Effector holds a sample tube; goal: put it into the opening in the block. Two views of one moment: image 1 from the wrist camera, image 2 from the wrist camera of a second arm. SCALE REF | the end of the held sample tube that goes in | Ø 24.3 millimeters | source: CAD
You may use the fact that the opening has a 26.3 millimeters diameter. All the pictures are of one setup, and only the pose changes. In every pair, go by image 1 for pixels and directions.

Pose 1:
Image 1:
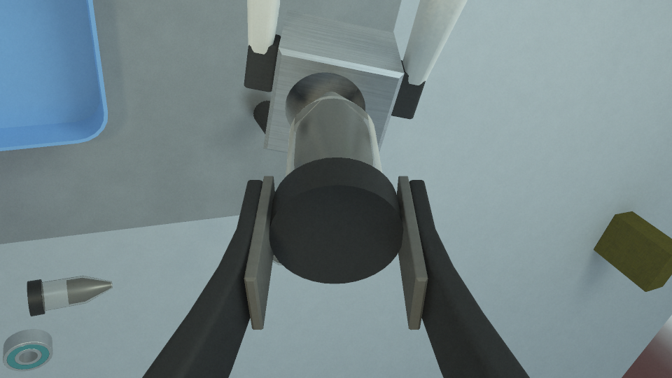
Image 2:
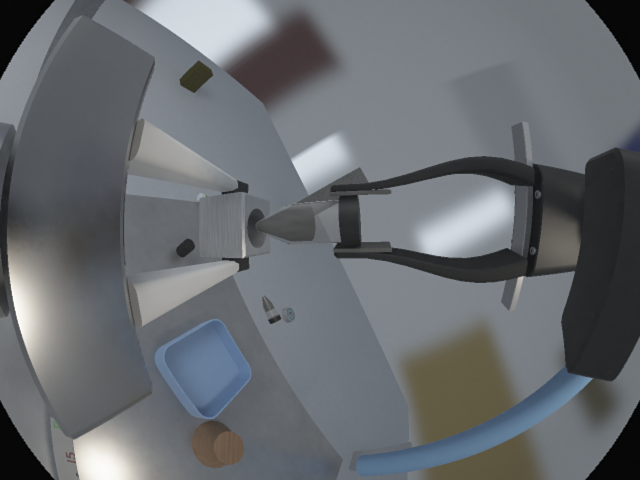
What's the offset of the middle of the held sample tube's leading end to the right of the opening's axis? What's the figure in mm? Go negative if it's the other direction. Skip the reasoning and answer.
1.7
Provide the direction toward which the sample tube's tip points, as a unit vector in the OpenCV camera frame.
[-0.03, -0.61, 0.79]

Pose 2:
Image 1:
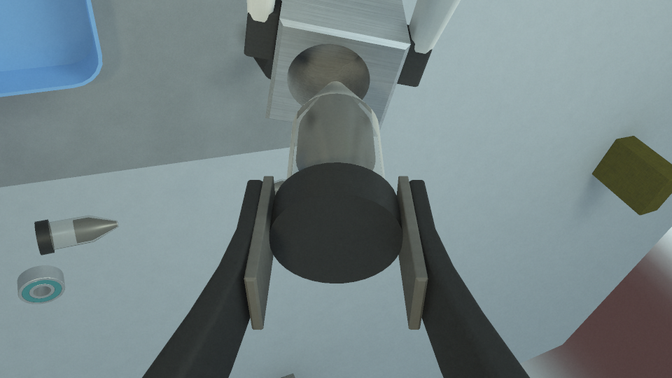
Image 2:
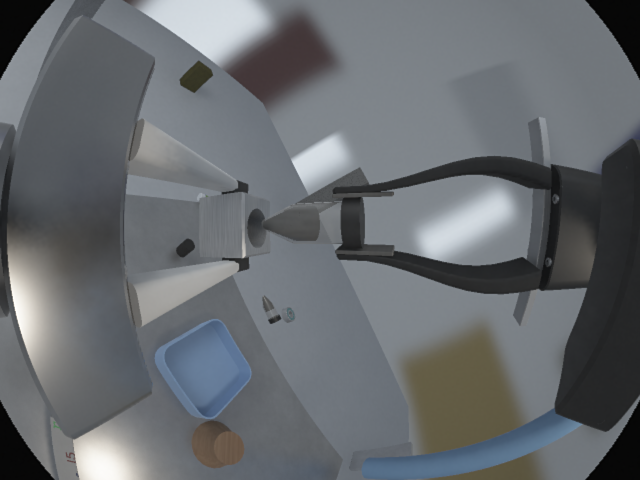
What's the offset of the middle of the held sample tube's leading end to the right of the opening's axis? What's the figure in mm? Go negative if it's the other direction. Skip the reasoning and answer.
2.2
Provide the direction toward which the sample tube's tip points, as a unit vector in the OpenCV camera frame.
[0.00, -0.67, 0.74]

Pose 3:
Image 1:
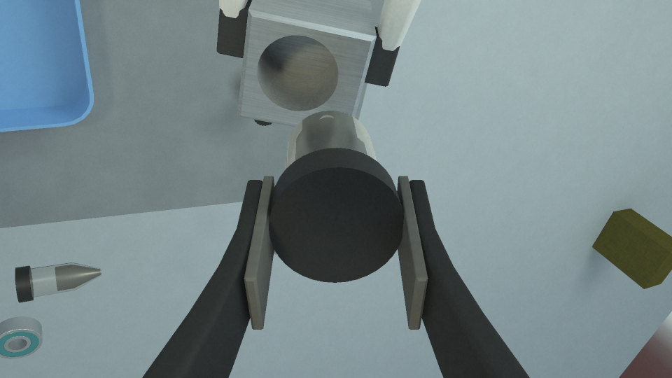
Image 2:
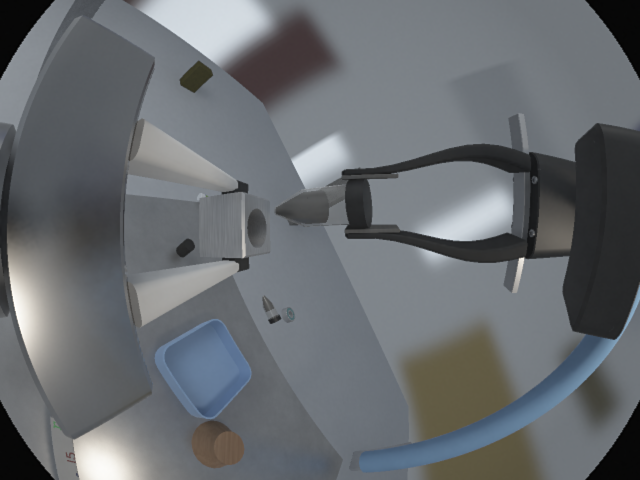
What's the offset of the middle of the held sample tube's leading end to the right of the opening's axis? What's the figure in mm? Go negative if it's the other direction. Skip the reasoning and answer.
10.7
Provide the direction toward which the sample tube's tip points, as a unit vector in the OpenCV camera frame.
[-0.05, -0.47, 0.88]

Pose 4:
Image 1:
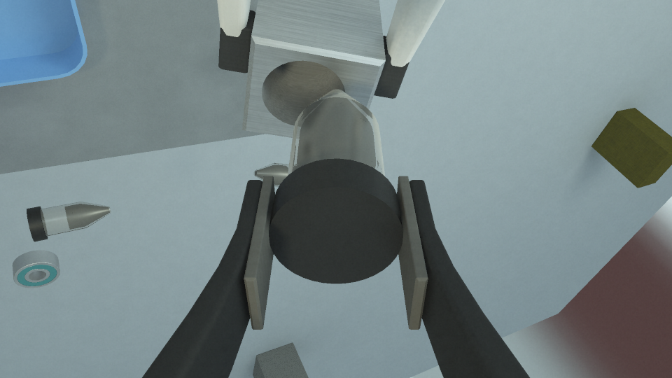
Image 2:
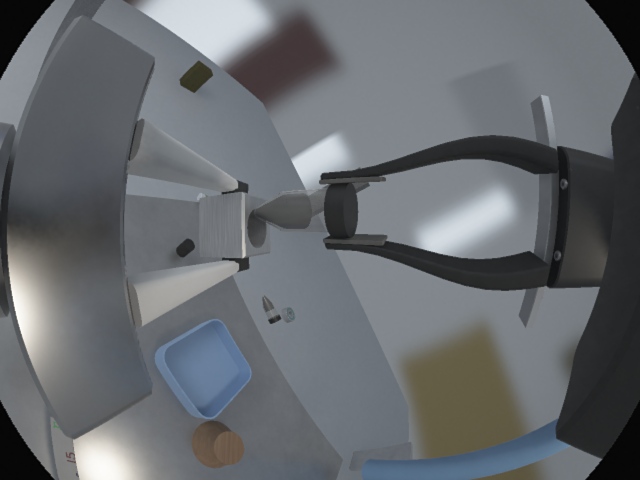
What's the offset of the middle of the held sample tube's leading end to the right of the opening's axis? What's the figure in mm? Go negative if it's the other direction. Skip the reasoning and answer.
10.4
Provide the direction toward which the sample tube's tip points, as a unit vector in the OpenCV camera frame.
[0.00, -0.63, 0.78]

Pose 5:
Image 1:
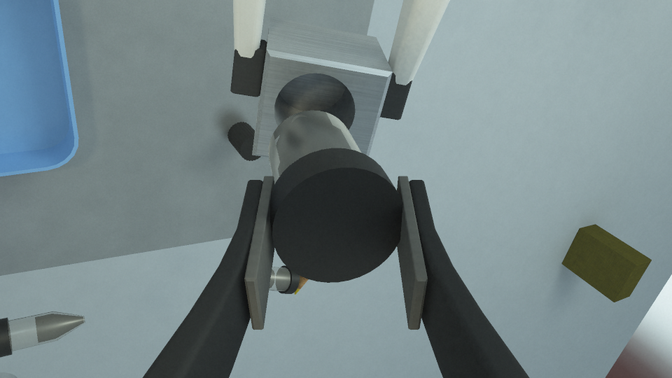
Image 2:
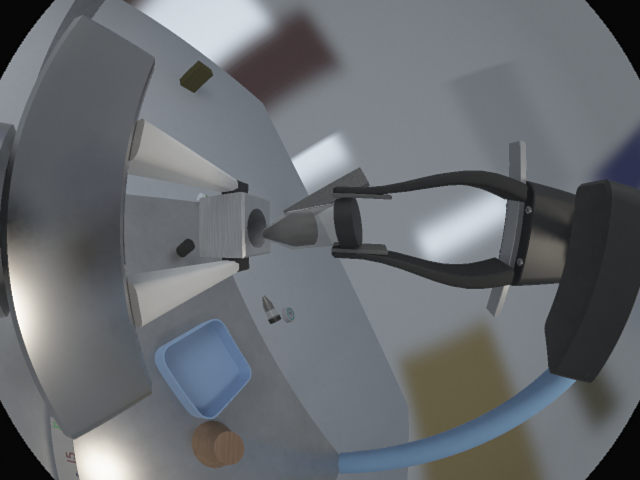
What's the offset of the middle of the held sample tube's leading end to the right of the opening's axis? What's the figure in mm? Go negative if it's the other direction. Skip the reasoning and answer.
-4.8
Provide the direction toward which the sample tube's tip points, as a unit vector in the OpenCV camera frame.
[-0.20, -0.47, 0.86]

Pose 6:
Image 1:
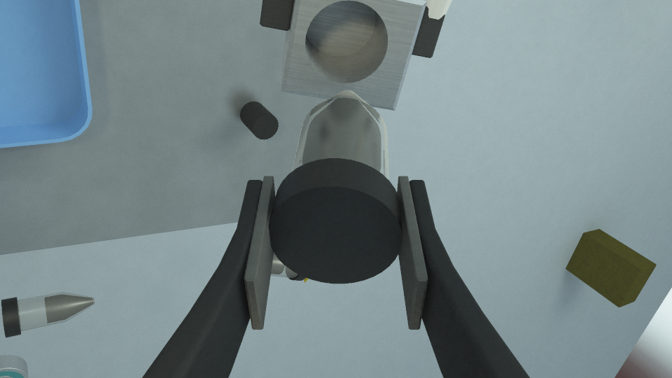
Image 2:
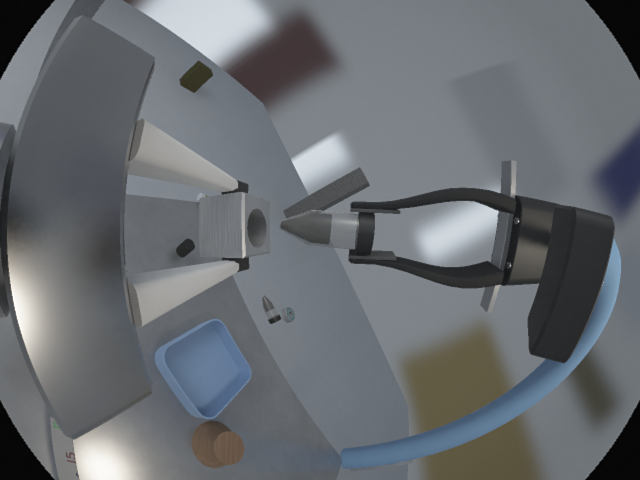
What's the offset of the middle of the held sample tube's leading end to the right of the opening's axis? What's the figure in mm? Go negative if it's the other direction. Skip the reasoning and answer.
-4.3
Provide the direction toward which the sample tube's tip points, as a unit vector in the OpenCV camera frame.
[0.06, -0.62, 0.78]
